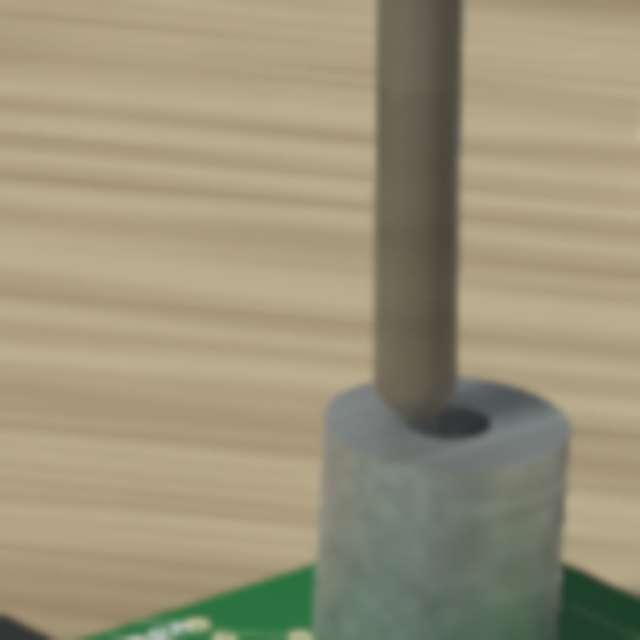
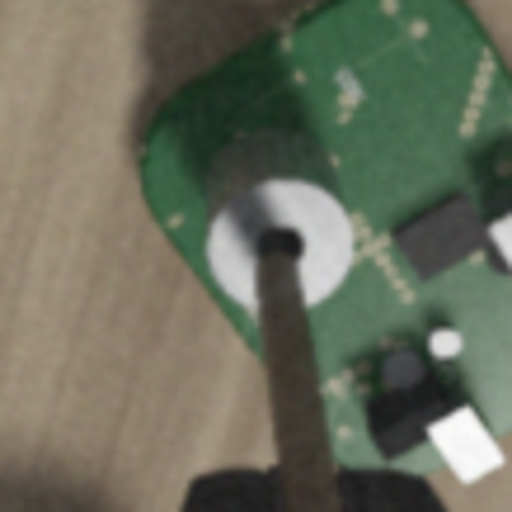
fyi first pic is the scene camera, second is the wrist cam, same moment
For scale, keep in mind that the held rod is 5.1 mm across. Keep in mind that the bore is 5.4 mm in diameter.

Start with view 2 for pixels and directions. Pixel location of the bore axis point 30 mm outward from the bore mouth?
(305, 398)
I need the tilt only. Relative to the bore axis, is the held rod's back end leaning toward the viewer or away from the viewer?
away
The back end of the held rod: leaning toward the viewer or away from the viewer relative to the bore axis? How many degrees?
3° away
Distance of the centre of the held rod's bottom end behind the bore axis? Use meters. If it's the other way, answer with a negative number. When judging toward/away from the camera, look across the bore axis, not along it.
0.0018
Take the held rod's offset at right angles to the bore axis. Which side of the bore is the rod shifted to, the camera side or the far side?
The far side, 1.8 mm.
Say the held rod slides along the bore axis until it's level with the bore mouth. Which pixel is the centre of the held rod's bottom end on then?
(275, 264)
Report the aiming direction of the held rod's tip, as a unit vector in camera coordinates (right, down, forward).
[0.00, -0.53, 0.85]
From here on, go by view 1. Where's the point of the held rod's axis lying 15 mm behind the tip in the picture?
(417, 183)
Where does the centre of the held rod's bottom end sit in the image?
(414, 416)
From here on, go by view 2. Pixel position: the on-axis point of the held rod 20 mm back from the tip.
(291, 369)
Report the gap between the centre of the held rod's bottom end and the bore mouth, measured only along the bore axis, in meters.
0.0002
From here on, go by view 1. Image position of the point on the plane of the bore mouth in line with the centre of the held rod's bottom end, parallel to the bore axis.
(414, 419)
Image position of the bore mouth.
(447, 422)
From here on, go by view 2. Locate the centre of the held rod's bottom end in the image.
(275, 265)
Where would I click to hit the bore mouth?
(280, 247)
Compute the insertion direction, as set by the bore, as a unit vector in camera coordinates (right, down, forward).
[0.01, -0.50, 0.87]
